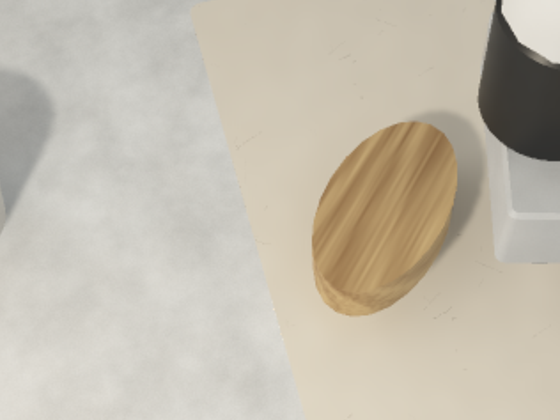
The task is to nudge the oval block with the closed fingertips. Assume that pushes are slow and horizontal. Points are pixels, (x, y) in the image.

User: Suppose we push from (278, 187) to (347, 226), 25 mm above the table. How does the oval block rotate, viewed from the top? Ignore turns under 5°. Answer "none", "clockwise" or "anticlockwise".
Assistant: anticlockwise
